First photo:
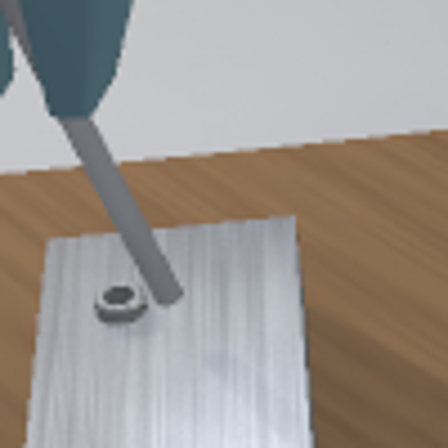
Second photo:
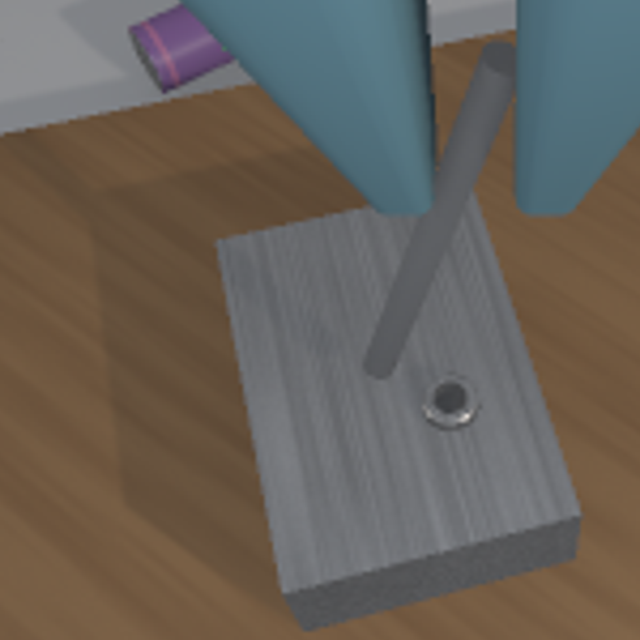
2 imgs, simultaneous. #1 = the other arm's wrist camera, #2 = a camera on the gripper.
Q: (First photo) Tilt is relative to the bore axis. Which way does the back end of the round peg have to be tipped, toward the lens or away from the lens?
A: Toward the lens
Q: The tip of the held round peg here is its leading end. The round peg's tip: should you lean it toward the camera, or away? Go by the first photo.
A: away
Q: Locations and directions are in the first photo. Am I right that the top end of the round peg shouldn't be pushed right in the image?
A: No
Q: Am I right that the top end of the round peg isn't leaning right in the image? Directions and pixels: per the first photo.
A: Yes
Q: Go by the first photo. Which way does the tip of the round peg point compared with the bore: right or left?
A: Right
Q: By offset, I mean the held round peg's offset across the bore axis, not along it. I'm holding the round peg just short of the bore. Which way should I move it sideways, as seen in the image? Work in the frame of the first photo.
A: Left.
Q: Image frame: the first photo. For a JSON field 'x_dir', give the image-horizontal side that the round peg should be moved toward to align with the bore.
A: left
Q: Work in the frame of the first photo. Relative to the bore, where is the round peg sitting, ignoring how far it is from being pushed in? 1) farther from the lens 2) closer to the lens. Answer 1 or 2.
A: 2
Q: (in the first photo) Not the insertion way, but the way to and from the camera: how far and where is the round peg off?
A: 7 mm too close to the camera
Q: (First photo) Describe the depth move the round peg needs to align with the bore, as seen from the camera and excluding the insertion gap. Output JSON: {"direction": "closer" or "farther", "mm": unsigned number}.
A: {"direction": "farther", "mm": 7}
